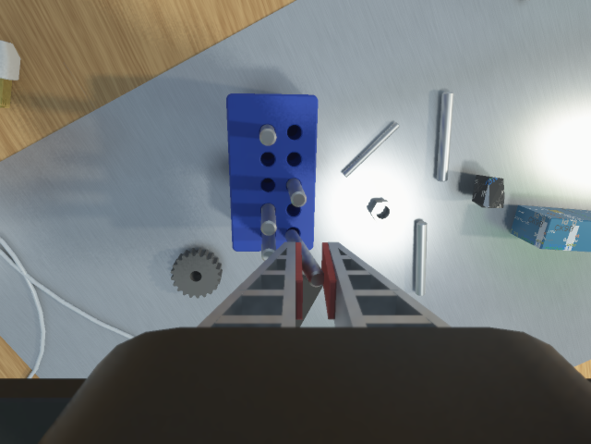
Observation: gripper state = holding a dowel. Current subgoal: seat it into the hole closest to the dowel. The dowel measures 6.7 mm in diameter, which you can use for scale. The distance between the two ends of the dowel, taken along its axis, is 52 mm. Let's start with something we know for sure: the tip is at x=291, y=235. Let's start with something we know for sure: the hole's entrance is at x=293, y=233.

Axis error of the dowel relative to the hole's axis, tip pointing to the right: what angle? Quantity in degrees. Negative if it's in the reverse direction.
-7.2
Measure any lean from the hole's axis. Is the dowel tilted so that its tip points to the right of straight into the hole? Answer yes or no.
no
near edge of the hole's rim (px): x=291, y=227
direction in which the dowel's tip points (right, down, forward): [-0.20, -0.29, 0.94]
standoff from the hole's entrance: 1.7 mm
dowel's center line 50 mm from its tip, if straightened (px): x=300, y=280
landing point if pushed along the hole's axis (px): x=290, y=234
